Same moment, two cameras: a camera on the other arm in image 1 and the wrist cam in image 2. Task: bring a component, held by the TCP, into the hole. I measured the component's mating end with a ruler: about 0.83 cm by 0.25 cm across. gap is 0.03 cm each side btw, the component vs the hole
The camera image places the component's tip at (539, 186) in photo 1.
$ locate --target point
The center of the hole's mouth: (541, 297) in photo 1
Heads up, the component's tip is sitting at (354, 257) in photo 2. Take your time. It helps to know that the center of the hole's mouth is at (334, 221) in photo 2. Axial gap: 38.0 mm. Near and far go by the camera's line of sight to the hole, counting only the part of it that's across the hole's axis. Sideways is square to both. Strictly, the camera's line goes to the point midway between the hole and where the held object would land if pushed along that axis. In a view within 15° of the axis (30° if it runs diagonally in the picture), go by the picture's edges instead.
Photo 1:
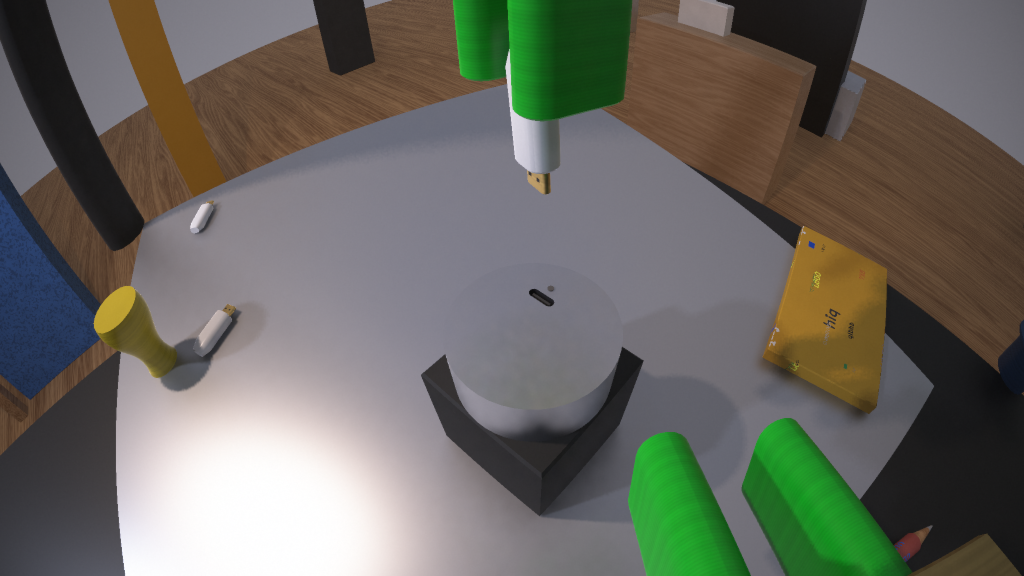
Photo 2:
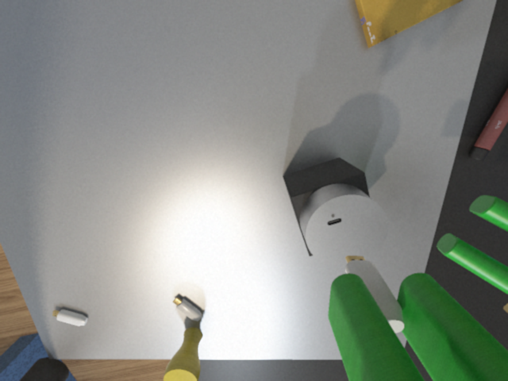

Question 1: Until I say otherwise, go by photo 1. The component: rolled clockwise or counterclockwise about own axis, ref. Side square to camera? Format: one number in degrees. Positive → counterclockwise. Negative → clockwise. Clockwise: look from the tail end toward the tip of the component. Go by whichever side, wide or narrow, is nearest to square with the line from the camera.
30
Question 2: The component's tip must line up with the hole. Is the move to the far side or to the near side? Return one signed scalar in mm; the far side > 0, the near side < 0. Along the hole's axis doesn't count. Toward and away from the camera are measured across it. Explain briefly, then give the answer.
Photo 1: tip at (539, 186), hole at (541, 297)
Photo 2: tip at (354, 257), hole at (334, 221)
Let g be the gap along the axis, d the offset away from photo 1's camera, and s the offset to the right in photo 1
s ≈ -0.6 mm
In photo 1 it looks 26.5 mm out along the axis: 0.65 g + 0.76 d = 26.5
In photo 2 it looks 18.1 mm out along the axis: 0.53 g - 0.78 d - 0.34 s = 18.1
Solving: g = 37.7 mm, d = 2.7 mm
Answer: -2.7
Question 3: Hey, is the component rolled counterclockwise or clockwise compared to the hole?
Clockwise
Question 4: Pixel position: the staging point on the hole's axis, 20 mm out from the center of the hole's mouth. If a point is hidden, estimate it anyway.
(541, 248)
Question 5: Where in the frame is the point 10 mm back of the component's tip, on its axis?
(536, 150)
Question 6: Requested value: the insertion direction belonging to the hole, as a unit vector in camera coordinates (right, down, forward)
[0.04, 0.66, 0.75]
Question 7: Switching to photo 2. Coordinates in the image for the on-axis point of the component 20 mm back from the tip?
(371, 289)
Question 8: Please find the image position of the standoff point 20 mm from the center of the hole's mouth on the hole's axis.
(346, 238)
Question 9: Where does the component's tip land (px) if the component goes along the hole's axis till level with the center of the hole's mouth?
(330, 220)
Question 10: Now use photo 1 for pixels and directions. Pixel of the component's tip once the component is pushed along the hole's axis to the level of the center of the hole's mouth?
(539, 290)
